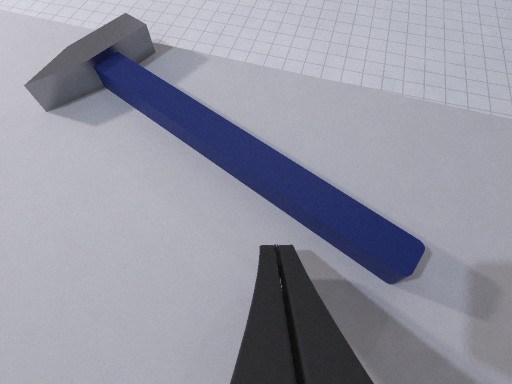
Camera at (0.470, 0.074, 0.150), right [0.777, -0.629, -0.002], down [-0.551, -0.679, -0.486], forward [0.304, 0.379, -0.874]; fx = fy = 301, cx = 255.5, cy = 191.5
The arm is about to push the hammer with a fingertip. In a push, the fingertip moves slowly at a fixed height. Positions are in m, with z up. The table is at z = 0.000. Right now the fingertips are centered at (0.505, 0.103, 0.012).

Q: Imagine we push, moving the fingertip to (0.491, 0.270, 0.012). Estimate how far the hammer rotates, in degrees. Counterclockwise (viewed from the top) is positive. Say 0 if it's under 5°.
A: 0

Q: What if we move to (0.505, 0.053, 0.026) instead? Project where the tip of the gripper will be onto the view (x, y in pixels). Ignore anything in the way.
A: (366, 340)
